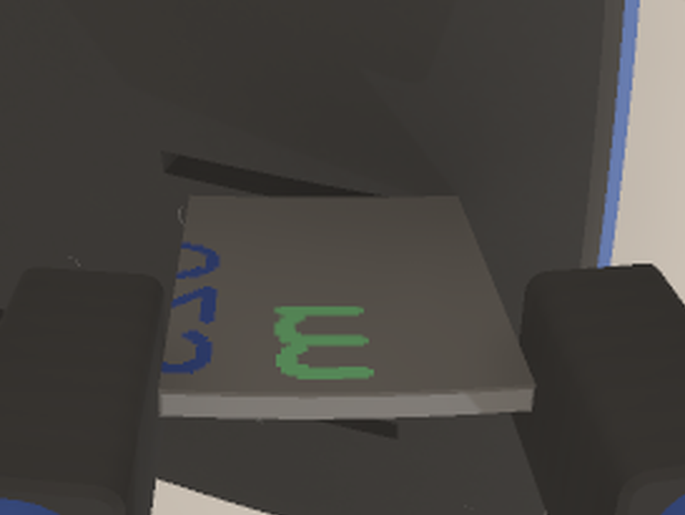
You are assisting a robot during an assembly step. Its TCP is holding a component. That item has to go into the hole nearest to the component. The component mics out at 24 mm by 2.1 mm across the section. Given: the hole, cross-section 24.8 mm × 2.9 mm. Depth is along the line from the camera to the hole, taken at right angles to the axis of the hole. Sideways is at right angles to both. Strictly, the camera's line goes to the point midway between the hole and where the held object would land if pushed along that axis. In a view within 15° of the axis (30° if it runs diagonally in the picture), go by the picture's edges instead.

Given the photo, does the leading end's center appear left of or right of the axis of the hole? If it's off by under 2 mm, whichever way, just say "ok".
right

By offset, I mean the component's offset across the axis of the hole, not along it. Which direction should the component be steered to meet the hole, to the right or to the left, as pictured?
It should be steered to the left.

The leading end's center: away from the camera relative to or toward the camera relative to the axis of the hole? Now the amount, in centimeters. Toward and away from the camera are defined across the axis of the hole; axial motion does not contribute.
toward, 0.6 cm

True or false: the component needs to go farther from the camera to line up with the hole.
True

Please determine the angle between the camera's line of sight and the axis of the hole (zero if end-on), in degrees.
45°

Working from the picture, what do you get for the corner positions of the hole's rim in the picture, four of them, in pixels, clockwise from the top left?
(160, 150), (398, 198), (398, 221), (163, 172)

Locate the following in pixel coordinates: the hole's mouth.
(275, 186)

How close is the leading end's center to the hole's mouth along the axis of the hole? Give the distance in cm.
0.5 cm

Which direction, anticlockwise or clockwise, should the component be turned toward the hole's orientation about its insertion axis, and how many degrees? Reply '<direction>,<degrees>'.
anticlockwise,2

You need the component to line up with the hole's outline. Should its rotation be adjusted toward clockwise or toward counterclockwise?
It should be adjusted toward counterclockwise.

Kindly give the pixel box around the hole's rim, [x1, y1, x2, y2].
[160, 150, 398, 221]

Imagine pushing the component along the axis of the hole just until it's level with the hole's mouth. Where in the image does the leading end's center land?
(343, 175)

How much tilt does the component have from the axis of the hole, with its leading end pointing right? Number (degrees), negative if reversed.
-14

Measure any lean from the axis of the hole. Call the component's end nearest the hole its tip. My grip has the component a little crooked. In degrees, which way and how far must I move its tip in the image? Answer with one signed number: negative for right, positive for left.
-14°

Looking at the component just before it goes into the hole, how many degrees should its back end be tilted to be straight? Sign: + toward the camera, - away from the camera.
-25°

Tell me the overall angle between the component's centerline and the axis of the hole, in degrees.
28°
